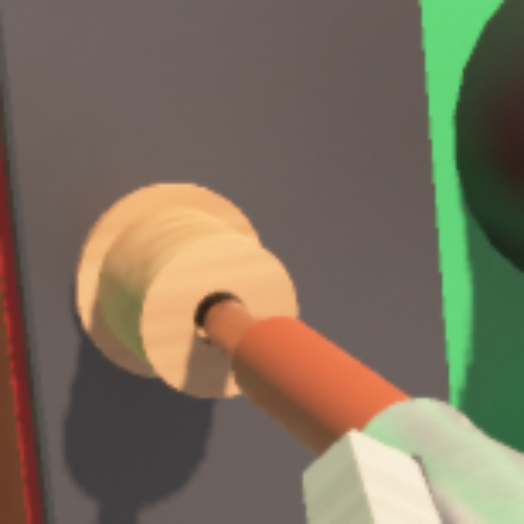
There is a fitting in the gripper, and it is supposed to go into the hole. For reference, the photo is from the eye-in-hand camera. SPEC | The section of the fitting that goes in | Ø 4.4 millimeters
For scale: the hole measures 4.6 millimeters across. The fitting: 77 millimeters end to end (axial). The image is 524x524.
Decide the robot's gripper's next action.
It's lined up and straight, so guide it straight in.
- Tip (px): (226,323)
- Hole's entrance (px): (219,318)
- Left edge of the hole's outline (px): (195,320)
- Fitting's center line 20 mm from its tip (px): (326,400)
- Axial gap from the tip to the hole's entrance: 1.6 mm
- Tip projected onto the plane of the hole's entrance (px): (219,318)
